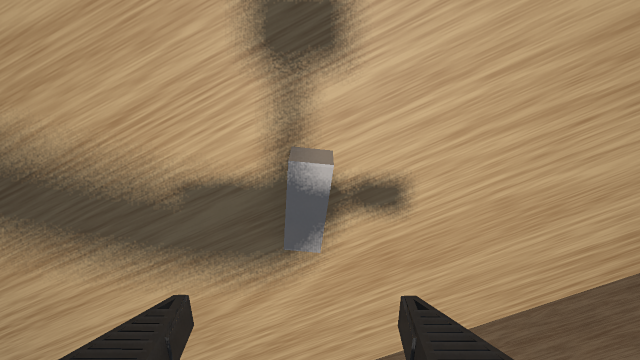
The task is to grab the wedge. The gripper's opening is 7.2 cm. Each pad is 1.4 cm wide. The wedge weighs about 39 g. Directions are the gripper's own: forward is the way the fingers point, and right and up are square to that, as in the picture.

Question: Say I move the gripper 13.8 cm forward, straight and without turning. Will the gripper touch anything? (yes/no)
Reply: no

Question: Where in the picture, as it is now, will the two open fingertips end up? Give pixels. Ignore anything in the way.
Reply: [256, 165] and [360, 165]

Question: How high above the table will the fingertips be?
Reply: 1.7 cm
